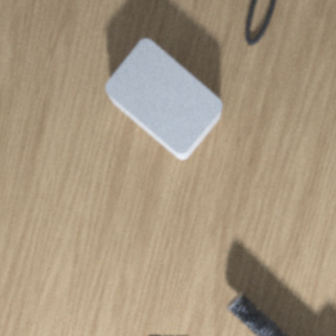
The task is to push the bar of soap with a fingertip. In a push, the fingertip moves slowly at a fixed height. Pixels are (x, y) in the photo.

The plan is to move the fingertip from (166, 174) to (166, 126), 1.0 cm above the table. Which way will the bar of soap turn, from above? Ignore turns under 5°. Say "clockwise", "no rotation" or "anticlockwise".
anticlockwise
